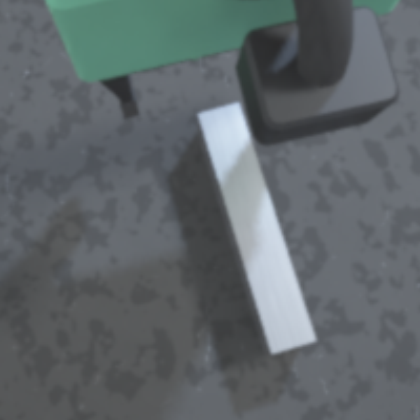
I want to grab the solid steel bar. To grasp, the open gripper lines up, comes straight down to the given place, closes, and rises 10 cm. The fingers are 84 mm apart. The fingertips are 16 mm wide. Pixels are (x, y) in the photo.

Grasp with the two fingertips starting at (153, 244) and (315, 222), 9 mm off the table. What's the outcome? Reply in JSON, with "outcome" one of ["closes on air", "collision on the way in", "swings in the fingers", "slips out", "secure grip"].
{"outcome": "secure grip"}
